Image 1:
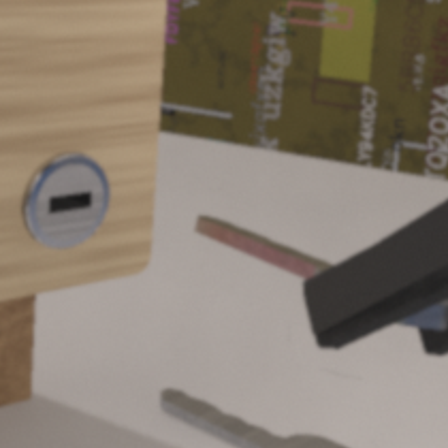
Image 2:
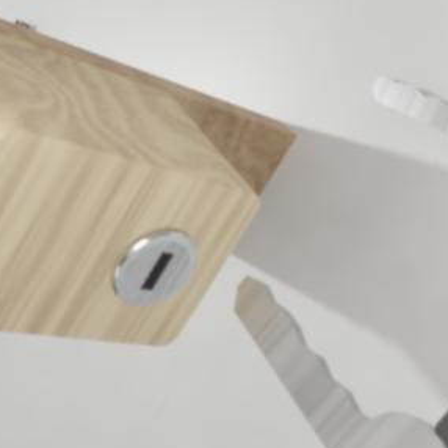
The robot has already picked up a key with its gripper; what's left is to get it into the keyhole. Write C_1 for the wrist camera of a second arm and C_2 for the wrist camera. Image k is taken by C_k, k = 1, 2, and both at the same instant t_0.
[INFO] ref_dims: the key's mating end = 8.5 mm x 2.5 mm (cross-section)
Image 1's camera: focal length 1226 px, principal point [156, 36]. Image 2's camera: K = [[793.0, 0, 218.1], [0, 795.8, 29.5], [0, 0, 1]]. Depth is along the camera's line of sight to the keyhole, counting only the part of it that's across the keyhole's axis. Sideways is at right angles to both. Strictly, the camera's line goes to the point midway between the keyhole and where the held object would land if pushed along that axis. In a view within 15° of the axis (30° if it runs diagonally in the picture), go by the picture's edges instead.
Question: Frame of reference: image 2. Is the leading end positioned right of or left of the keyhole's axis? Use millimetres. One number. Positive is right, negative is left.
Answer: 12.3
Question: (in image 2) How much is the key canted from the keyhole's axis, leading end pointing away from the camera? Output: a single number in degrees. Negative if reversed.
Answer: 1
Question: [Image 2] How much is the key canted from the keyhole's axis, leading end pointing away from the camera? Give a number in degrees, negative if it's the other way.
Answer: 1
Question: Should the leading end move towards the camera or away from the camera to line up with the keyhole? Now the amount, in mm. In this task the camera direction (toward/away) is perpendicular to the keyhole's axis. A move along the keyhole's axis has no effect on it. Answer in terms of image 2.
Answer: 8.1 mm away
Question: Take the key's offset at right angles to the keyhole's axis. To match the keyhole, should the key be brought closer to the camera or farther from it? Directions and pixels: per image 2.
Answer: Farther
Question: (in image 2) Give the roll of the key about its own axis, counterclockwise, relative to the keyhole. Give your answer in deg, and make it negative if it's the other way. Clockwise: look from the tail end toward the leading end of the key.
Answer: -14
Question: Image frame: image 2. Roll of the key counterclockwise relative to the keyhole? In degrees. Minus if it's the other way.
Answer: -14
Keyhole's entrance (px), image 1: [70, 202]
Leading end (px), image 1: [203, 222]
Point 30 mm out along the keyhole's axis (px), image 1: [166, 252]
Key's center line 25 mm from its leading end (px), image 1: [299, 262]
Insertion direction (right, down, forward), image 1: [-0.58, -0.16, 0.80]
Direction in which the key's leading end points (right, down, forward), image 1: [-0.58, -0.14, 0.80]
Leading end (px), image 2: [246, 283]
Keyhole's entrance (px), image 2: [157, 271]
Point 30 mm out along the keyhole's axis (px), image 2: [229, 388]
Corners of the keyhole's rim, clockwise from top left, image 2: [162, 251], [174, 253], [151, 290], [139, 288]
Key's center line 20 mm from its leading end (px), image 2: [307, 369]
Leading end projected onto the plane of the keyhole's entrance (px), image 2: [192, 210]
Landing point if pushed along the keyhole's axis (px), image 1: [136, 191]
